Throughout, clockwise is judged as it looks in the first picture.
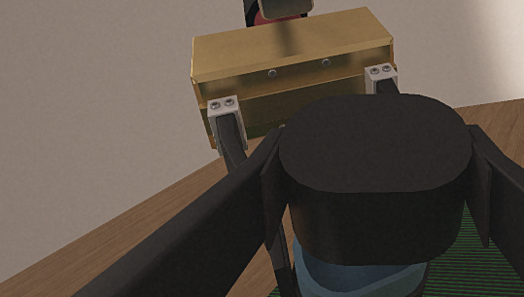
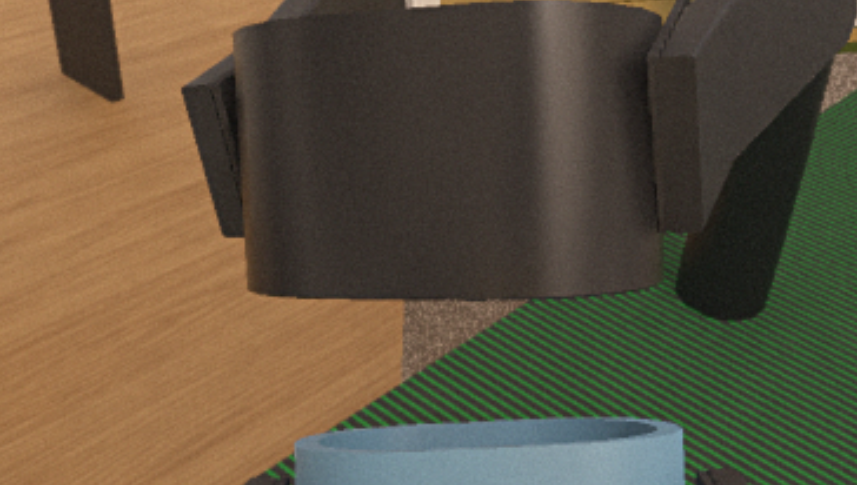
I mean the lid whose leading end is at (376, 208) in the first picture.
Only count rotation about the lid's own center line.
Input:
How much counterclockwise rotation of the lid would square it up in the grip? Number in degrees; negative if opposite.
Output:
0
